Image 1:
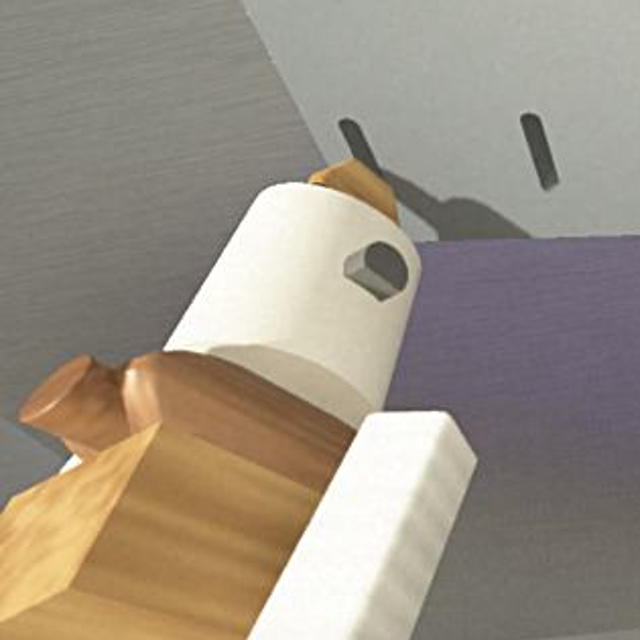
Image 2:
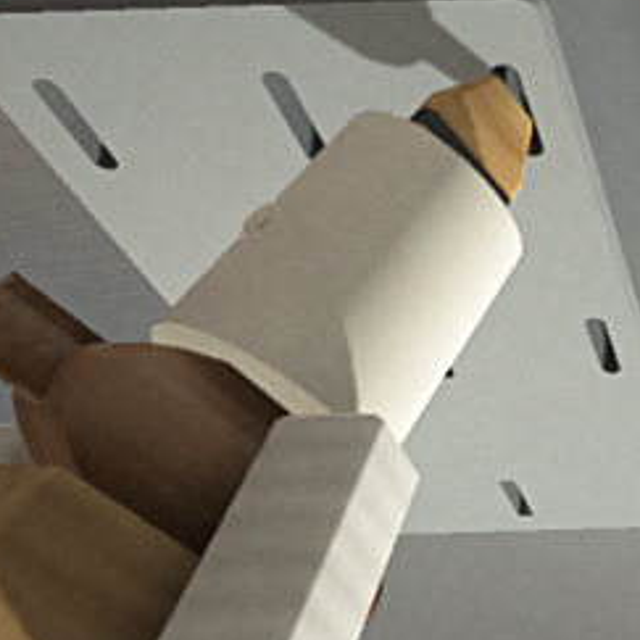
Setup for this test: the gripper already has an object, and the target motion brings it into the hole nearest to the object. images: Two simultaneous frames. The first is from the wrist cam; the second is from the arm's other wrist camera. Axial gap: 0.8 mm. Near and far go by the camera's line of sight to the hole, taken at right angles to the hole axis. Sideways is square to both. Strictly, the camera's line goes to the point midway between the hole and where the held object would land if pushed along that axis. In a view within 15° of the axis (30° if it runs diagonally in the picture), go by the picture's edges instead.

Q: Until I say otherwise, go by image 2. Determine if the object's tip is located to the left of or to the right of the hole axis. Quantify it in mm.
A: 2 mm left
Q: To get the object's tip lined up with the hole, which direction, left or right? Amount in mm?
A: 2 mm right
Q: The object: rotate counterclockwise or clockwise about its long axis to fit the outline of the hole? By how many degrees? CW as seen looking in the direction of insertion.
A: 21.6 degrees clockwise
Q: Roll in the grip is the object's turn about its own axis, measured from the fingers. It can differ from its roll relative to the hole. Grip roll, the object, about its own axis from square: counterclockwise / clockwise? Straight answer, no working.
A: Counterclockwise
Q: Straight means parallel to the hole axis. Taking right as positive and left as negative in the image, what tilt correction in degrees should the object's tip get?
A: -12.5°
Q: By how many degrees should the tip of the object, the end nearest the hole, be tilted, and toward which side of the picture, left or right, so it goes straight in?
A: 12.5° to the left
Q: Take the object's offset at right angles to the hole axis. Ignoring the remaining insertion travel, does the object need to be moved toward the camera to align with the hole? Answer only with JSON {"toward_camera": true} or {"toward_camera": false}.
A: {"toward_camera": false}
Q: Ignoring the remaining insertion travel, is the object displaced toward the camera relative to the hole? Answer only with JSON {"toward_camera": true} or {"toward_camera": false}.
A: {"toward_camera": true}
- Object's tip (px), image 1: [371, 176]
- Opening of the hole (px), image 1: [365, 160]
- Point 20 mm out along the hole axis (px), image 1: [295, 243]
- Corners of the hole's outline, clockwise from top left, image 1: [335, 119], [356, 119], [394, 198], [374, 198]
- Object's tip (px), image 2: [510, 100]
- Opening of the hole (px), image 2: [518, 112]
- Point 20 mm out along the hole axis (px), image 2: [472, 229]
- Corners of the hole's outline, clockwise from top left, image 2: [488, 65], [515, 64], [546, 155], [522, 156]
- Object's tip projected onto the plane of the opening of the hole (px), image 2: [511, 96]
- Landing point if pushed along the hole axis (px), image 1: [373, 174]
